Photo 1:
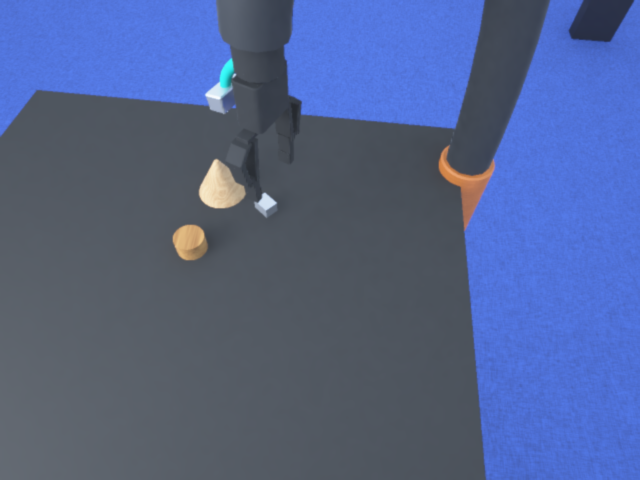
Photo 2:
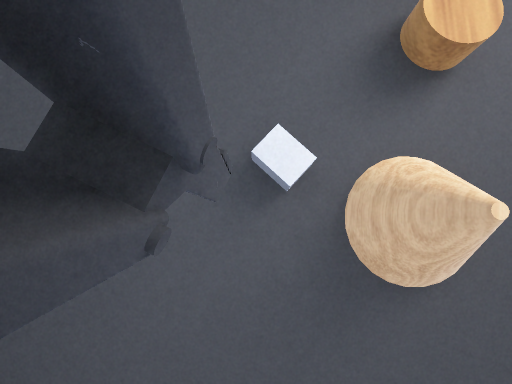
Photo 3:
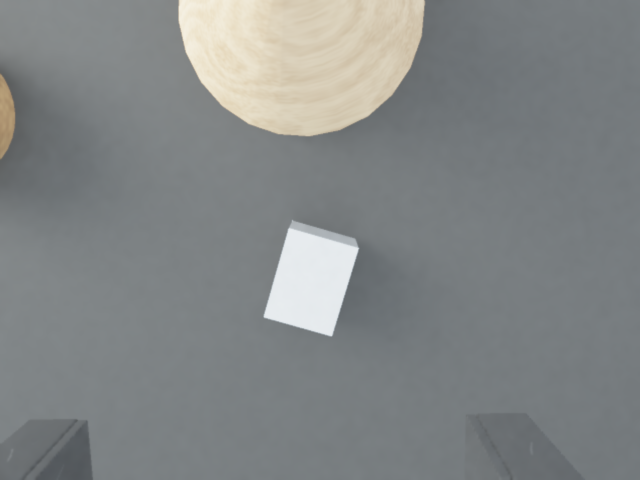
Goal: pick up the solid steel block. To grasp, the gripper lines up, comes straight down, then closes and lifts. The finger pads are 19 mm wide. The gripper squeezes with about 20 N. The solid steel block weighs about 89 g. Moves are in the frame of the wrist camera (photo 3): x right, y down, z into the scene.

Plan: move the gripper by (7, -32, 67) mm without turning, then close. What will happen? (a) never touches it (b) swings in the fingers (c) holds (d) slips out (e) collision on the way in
c

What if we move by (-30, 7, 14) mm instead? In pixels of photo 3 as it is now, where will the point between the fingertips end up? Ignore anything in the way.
(145, 469)

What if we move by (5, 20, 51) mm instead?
(308, 462)
